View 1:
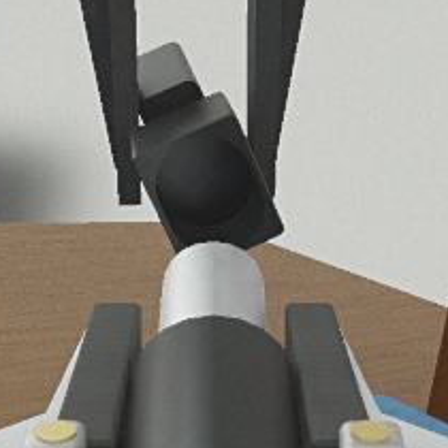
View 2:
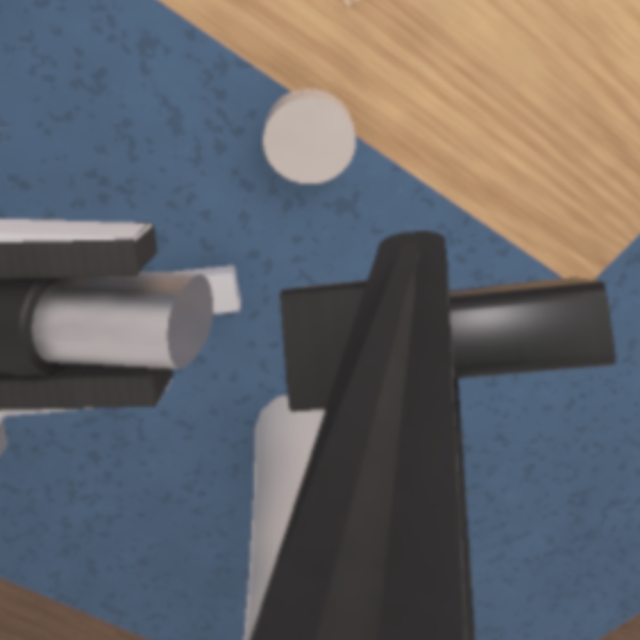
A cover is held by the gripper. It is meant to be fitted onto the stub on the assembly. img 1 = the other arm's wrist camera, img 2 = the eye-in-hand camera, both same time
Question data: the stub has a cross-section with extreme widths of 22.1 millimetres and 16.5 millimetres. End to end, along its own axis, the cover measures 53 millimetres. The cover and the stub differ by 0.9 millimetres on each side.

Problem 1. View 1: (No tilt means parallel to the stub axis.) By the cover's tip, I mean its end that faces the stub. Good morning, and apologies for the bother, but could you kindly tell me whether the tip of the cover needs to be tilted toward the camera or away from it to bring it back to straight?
Away
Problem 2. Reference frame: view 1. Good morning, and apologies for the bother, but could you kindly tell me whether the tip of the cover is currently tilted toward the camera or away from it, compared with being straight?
Toward
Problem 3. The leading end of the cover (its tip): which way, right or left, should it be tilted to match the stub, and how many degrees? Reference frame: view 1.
Left, 7.4°
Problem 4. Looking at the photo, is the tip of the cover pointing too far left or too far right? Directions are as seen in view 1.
It's pointing too far right.
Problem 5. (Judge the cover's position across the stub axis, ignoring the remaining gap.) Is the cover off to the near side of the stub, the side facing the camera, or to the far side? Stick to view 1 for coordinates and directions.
near
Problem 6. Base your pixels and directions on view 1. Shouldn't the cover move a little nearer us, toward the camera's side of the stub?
No
